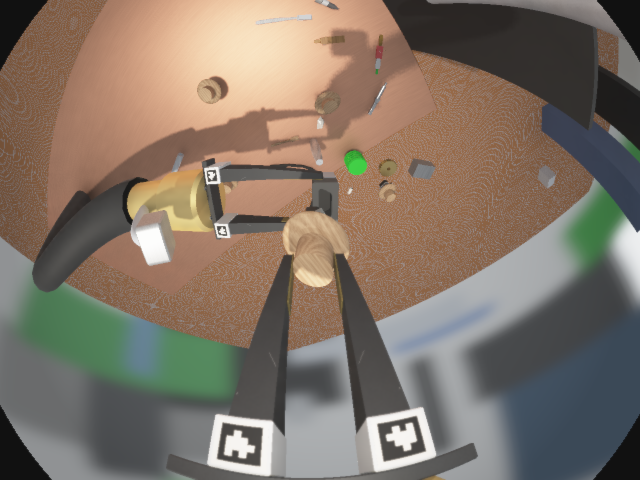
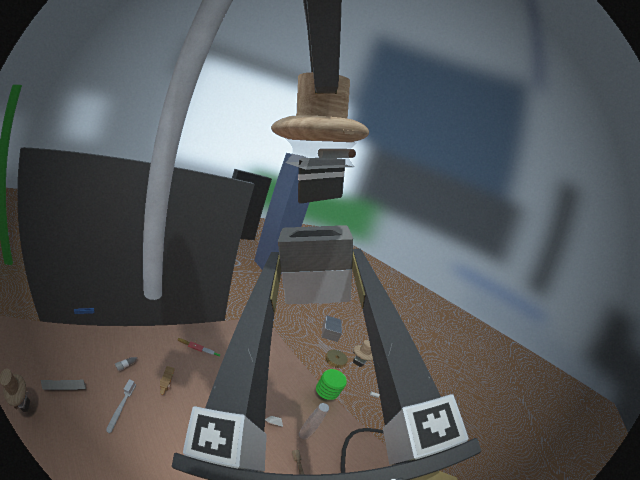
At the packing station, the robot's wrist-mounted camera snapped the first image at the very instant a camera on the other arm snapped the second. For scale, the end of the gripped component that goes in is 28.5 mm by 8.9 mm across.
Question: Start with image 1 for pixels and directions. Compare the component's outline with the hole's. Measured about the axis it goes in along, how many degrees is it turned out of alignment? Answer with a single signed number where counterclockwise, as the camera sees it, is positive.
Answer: +30.8 degrees
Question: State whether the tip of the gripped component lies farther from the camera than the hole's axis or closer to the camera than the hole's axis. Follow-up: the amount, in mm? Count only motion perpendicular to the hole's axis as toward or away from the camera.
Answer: Farther, 1.5 mm
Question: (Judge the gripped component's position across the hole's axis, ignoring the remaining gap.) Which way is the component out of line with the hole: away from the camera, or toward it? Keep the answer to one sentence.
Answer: It is out of line away from the camera.
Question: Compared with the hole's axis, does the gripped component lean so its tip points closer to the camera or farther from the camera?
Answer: Closer
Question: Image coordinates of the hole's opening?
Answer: (325, 205)
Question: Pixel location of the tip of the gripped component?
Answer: (319, 217)
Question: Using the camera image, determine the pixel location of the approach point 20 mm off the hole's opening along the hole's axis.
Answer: (326, 214)
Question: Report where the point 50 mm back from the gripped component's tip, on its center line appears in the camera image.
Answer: (315, 254)
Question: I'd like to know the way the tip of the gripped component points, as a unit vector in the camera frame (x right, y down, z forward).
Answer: [0.05, -0.55, 0.83]
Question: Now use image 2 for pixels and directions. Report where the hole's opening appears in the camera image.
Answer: (315, 232)
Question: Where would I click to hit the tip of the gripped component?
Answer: (317, 198)
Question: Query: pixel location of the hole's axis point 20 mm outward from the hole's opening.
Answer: (314, 200)
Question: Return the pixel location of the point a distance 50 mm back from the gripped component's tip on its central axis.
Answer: (322, 106)
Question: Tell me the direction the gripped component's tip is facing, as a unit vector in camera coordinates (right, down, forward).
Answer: [-0.06, 0.89, 0.46]
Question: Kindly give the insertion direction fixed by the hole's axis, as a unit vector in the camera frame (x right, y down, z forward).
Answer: [0.02, 0.93, 0.38]
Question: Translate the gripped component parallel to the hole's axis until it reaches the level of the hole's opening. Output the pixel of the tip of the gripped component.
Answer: (319, 236)
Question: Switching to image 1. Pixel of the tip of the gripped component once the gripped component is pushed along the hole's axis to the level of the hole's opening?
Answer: (318, 207)
